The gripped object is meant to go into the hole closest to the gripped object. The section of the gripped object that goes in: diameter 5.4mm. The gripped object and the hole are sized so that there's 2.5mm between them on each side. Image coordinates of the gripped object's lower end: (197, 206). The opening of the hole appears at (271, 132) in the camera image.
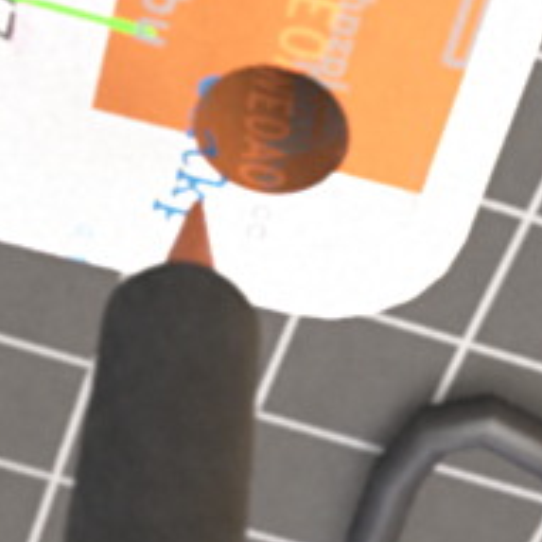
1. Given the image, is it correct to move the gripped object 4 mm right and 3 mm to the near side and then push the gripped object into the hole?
Not yet. Swing the gripped object's rear end 13° to the far side, pivoting on its leading end. Then make that move, and guide it straight in.
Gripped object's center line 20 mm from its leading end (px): (178, 360)
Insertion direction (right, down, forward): [0.04, -0.79, 0.62]
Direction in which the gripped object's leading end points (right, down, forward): [-0.02, -0.64, 0.77]
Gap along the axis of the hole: 5 mm
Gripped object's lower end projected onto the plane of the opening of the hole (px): (204, 160)
